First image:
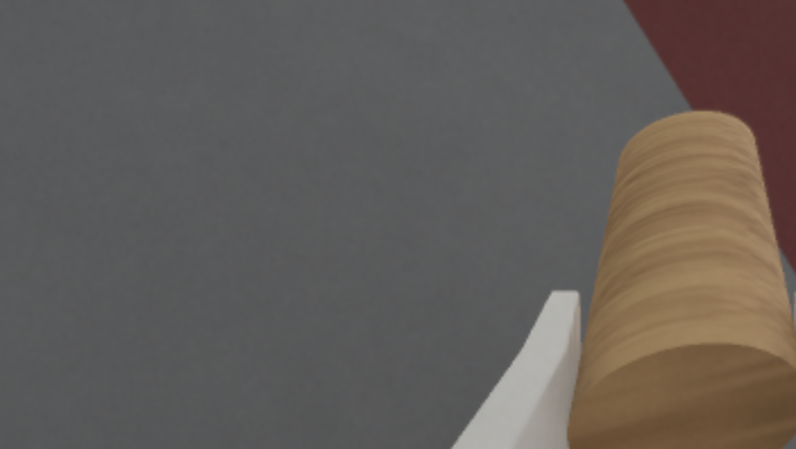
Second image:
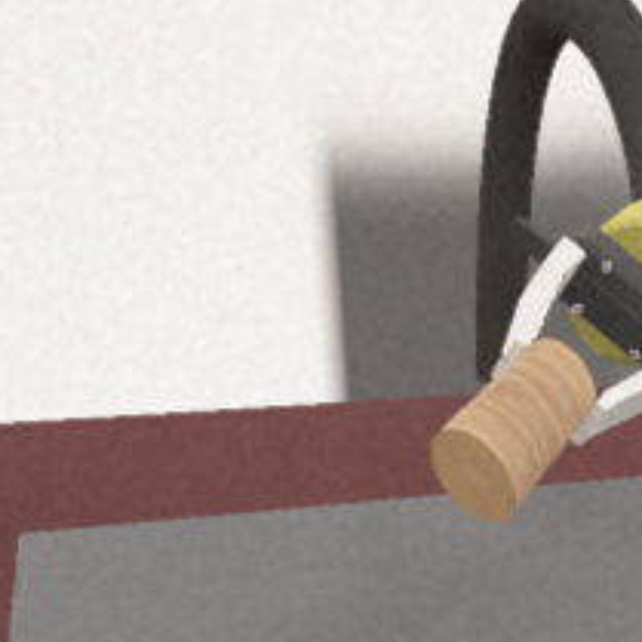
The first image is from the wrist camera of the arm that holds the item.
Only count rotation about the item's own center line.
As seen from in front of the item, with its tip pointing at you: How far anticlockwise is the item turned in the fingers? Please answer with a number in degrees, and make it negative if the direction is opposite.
-16

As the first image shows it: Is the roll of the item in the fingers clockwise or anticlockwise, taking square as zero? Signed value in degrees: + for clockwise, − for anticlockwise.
-16
